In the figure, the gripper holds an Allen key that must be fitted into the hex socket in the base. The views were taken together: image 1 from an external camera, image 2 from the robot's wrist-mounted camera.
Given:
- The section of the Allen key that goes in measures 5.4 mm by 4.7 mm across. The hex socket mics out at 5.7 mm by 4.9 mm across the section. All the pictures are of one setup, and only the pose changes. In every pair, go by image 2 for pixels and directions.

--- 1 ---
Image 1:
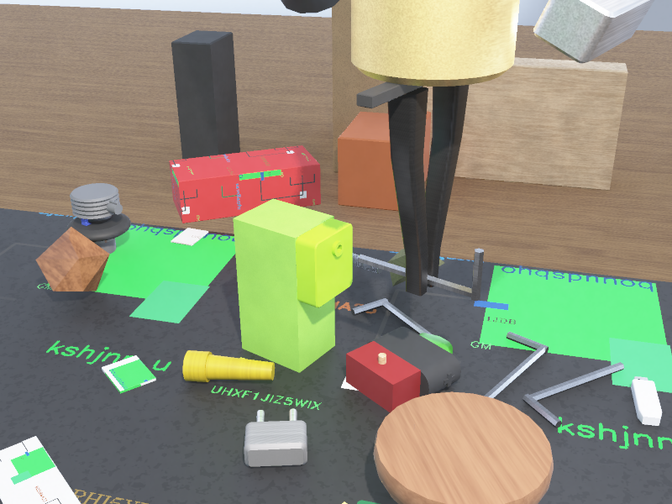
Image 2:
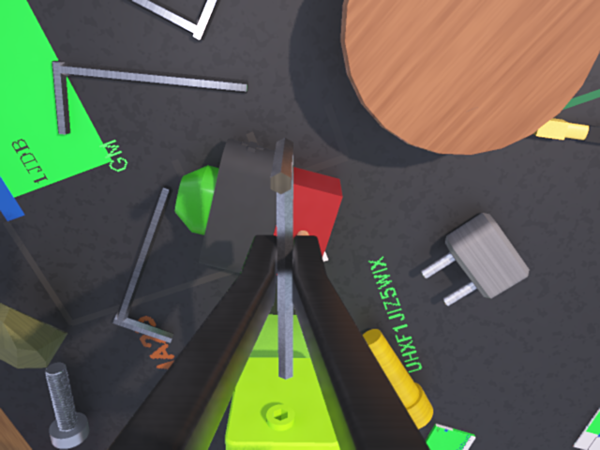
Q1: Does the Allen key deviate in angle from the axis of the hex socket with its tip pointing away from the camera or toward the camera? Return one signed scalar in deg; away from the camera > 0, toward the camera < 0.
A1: 0

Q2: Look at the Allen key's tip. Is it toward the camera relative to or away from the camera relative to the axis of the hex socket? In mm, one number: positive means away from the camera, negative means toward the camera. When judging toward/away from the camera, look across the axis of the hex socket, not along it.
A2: 1

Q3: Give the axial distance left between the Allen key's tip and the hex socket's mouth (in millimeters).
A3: 16 mm

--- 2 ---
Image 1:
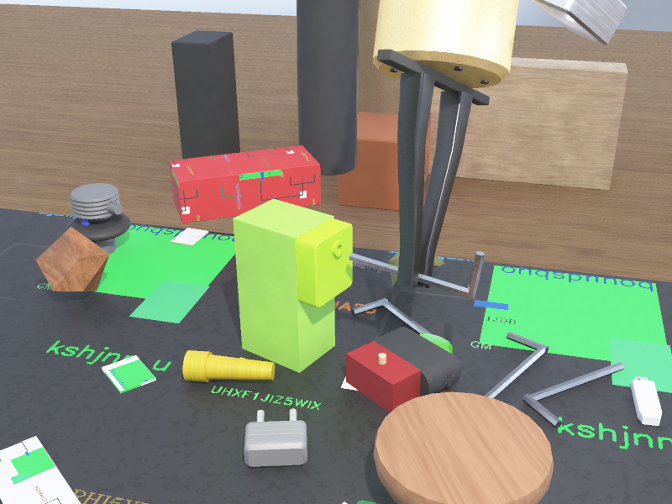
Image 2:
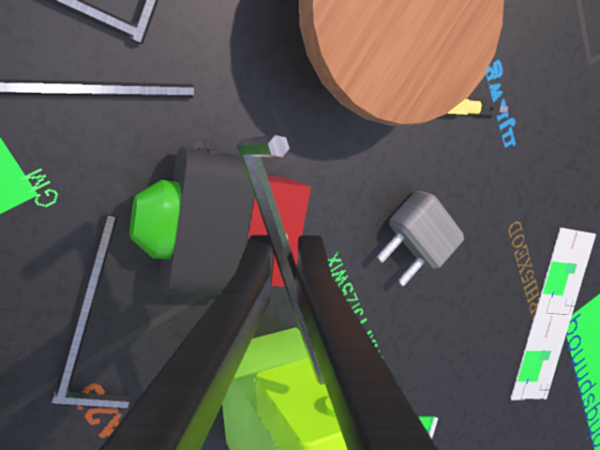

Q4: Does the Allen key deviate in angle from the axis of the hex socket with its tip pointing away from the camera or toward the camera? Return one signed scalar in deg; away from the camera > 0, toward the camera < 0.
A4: -1

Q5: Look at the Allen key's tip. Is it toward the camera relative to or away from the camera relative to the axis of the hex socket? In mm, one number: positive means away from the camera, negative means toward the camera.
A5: 3

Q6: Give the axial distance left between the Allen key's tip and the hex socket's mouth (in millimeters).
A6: 6 mm

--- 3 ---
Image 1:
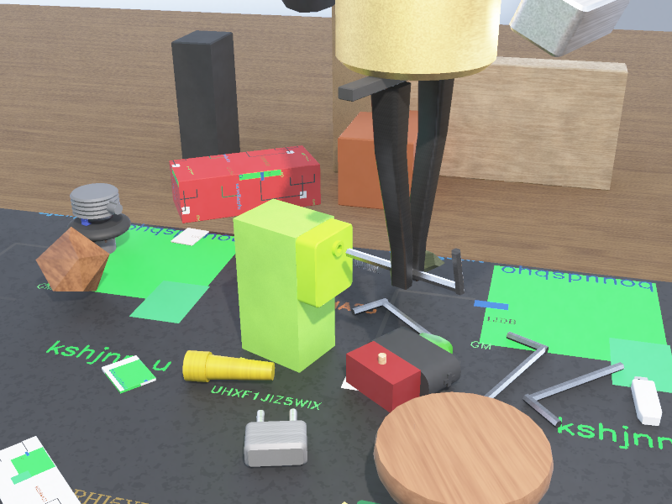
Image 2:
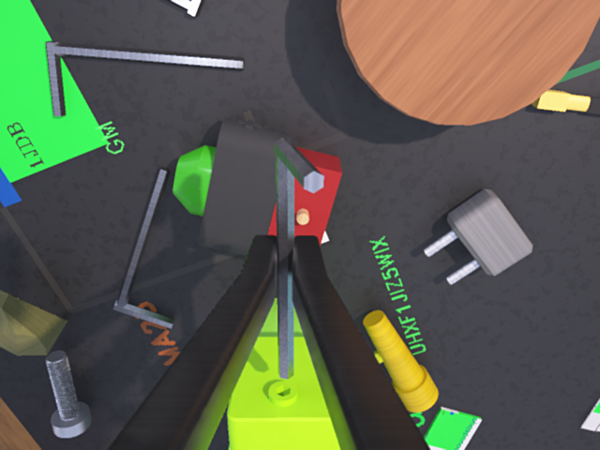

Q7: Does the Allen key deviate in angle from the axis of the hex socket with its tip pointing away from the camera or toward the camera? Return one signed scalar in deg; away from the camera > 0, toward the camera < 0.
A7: 0

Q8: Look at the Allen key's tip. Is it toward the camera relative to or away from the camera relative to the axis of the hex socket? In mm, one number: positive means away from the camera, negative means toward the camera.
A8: 0

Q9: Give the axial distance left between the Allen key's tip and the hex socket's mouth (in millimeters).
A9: 7 mm

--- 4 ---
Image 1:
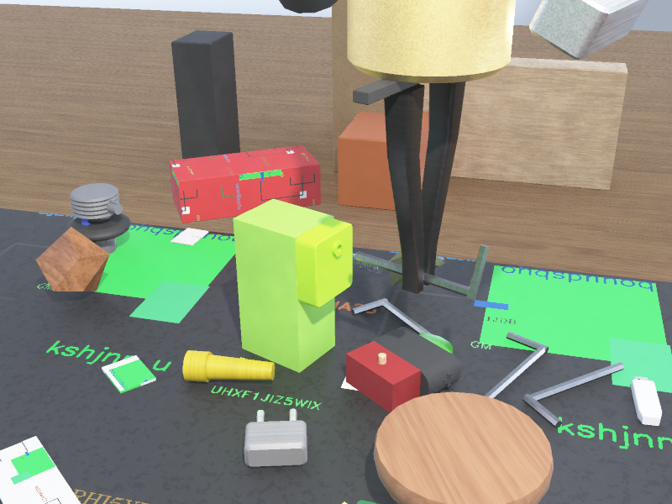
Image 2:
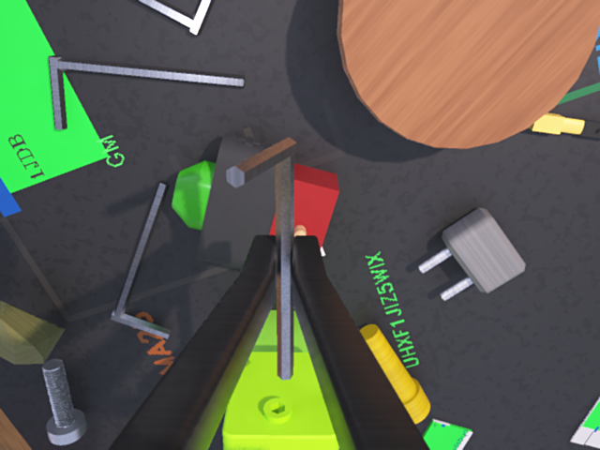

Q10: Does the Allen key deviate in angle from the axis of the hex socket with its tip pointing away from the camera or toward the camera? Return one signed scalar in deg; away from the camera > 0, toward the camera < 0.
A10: -1

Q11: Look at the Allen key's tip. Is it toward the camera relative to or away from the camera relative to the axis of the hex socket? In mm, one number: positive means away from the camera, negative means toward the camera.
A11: -1

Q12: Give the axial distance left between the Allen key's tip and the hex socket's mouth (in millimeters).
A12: 15 mm

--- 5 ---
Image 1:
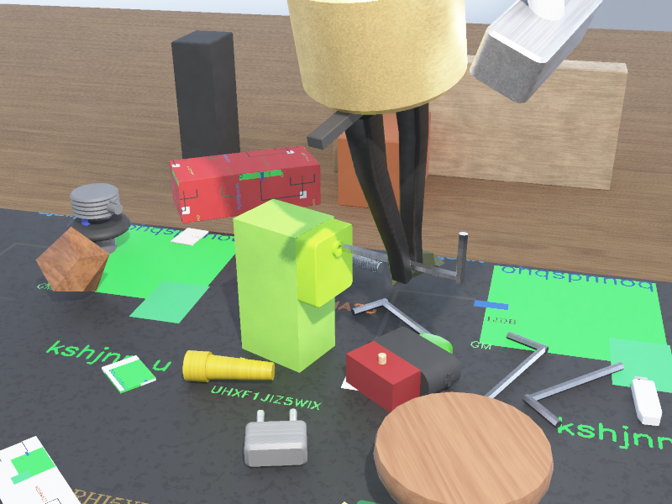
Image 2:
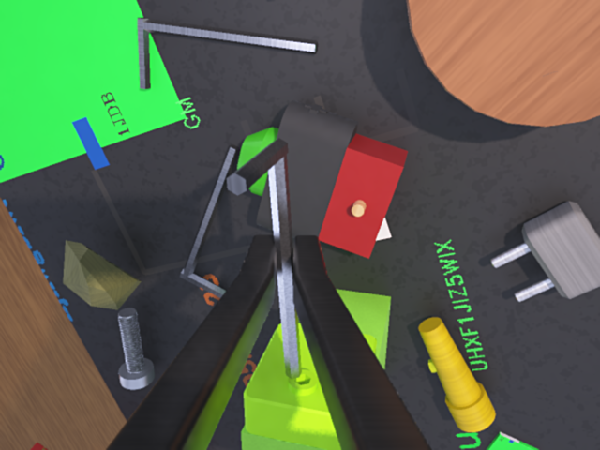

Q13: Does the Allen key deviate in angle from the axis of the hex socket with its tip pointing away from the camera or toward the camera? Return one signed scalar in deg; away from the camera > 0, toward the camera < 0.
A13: 0

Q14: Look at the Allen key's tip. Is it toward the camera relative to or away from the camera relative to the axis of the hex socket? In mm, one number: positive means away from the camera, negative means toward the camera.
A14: 1

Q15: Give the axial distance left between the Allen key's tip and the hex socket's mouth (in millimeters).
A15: 2 mm

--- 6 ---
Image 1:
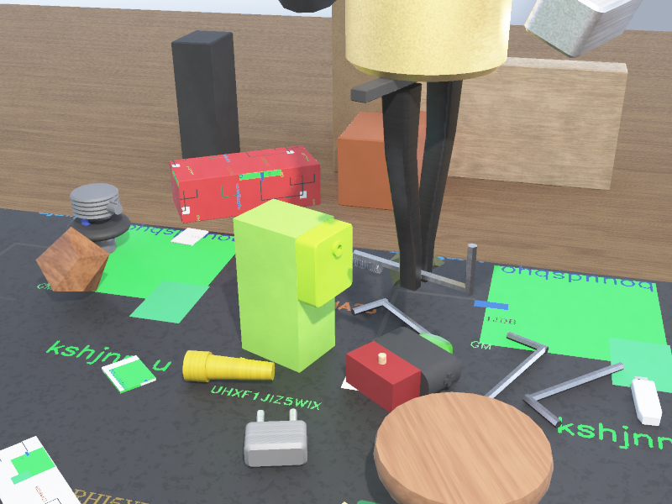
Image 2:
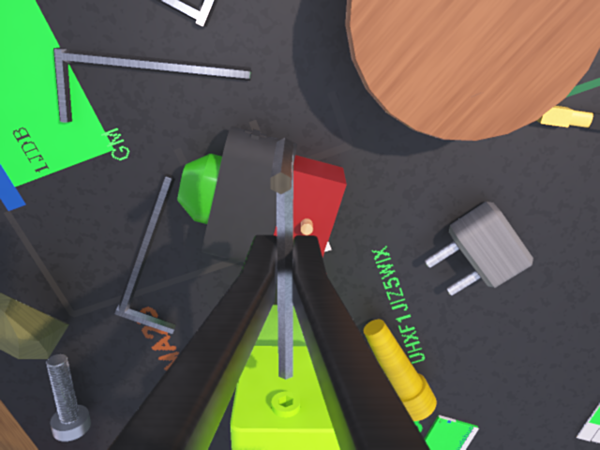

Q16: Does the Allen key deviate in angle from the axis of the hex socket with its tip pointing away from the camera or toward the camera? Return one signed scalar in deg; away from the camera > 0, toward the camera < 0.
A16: 0

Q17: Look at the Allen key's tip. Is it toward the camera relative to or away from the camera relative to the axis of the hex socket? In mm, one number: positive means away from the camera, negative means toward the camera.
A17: 0

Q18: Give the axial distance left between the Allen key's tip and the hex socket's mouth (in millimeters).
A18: 11 mm
